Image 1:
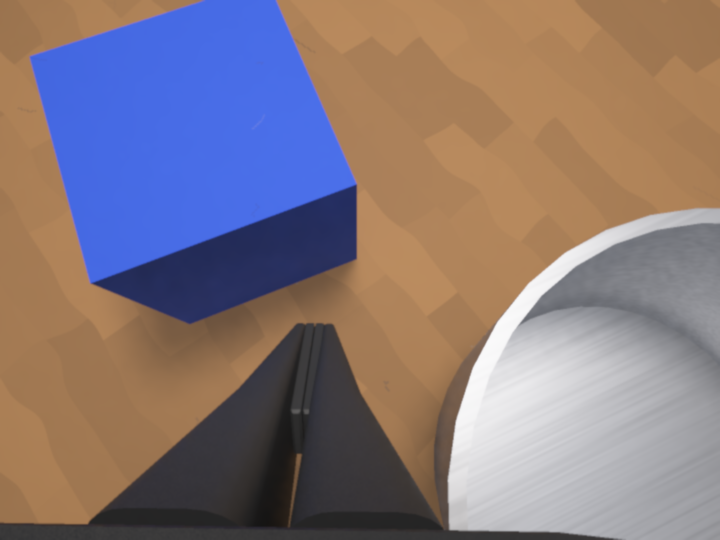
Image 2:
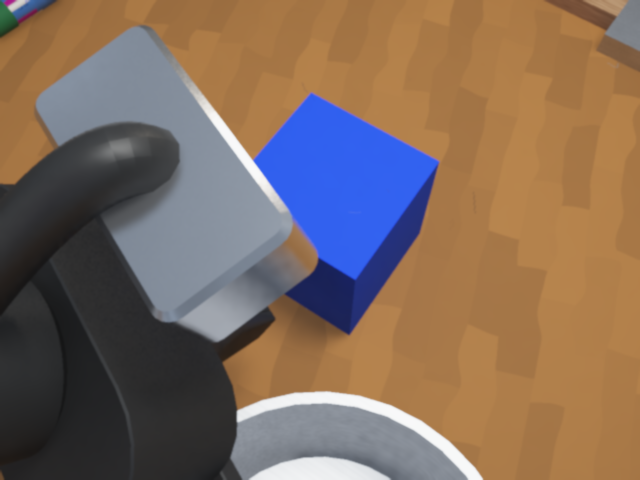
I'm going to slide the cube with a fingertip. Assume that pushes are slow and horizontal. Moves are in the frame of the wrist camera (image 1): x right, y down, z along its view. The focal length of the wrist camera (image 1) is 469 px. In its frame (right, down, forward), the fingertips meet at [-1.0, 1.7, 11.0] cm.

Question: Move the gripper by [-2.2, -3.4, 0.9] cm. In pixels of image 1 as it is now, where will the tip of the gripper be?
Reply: [234, 200]

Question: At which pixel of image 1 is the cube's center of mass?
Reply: [223, 176]

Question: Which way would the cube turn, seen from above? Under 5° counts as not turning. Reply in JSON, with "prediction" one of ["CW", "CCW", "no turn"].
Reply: {"prediction": "no turn"}

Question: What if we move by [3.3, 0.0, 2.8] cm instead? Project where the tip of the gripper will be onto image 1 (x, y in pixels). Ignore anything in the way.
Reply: [436, 327]

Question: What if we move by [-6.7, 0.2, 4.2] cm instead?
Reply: [121, 328]

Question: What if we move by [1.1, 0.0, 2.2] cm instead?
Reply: [363, 330]

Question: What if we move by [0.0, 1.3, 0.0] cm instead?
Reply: [316, 398]

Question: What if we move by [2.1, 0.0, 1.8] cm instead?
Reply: [398, 332]

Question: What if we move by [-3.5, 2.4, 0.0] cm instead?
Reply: [165, 447]

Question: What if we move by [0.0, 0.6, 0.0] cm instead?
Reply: [316, 366]

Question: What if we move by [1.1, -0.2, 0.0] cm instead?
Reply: [362, 332]
